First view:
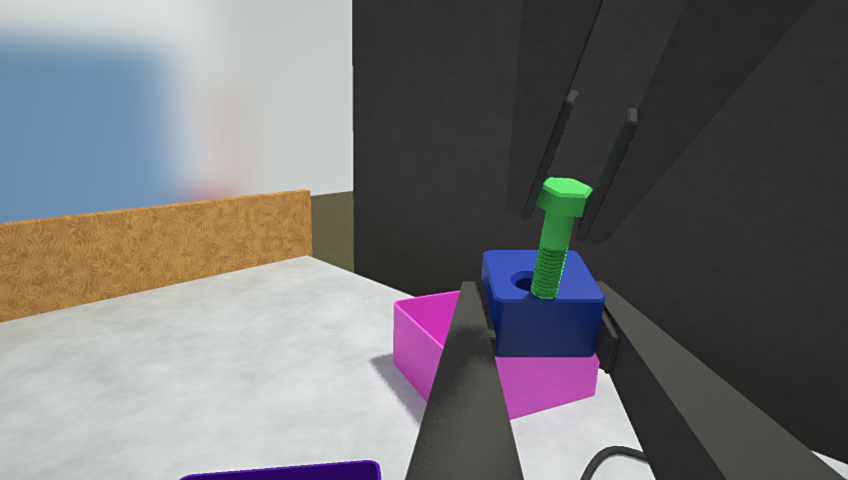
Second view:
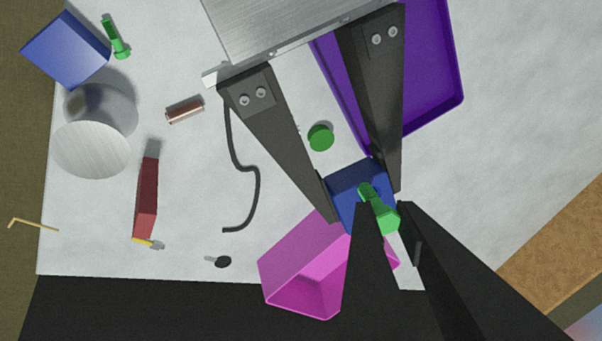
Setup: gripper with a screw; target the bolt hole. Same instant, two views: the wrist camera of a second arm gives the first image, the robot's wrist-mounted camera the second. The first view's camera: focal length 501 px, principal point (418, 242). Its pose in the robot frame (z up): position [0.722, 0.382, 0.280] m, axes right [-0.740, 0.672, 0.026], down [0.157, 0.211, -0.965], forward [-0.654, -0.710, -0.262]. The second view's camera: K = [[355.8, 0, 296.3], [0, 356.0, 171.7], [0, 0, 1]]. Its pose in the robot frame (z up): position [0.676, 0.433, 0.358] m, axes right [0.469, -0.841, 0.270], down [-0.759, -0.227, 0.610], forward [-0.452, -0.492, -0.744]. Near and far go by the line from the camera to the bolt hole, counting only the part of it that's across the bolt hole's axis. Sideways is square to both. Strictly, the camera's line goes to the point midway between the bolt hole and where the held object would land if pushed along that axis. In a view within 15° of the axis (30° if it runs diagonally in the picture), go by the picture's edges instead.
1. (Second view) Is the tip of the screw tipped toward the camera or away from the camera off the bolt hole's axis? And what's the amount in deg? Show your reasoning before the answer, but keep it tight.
Tip at (364, 188)
30 mm back along its center line: (384, 219)
If it were straight, that would be at (388, 219)
The difference has a component of 1.9 px toward the camera
At about 1.56 px/mm, that's 1.9 / 1.56 = 1.2 mm
Its rear end leans asin(1.2 / 30) = 2° that way, so its tip points away from the camera
So: away, 2°
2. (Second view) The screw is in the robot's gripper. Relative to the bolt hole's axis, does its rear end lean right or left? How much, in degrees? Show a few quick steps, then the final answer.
Tip at (364, 188)
30 mm back along its center line: (384, 219)
If it were straight, that would be at (388, 219)
The difference has a component of 3.3 px left
At about 2.13 px/mm, that's 3.3 / 2.13 = 1.5 mm
Its rear end leans asin(1.5 / 30) = 3° that way, so its tip points right
So: left, 3°
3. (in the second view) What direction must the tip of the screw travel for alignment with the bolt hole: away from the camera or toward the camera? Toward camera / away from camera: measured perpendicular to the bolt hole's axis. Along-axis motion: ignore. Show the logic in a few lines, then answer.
The second view: tip at (364, 188), bolt hole at (370, 195)
The first view: tip at (543, 292), bolt hole at (531, 280)
Let g be the gap along the axis, d the offset away from the second view's camera, and s the offset to the right in the second view
s ≈ -0.3 mm
In the second view it looks -5.4 mm out along the axis: 0.64 g + 0.77 d = -5.4
In the first view it looks -2.8 mm out along the axis: 0.87 g + 0.43 d - 0.25 s = -2.8
Solving: g = 0.3 mm, d = -7.2 mm
So: away
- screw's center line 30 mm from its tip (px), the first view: (563, 199)
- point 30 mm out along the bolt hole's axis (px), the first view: (541, 189)
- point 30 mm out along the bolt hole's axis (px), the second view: (396, 227)
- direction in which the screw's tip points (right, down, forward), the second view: [-0.16, -0.46, 0.87]
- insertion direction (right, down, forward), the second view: [-0.23, -0.45, 0.86]
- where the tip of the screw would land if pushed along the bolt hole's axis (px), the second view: (363, 187)
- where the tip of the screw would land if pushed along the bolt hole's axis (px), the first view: (543, 293)
